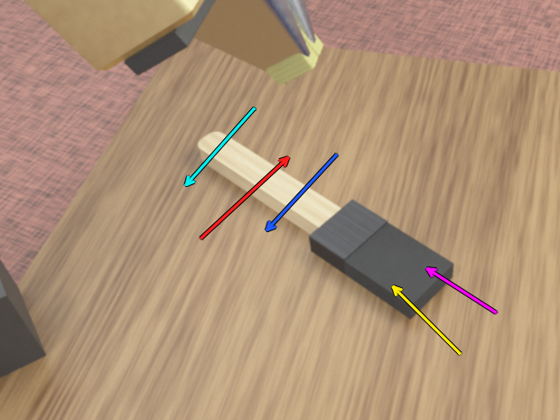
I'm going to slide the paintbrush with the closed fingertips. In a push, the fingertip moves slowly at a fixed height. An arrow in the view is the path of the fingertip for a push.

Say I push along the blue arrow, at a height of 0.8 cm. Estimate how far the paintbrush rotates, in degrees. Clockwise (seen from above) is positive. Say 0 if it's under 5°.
-33
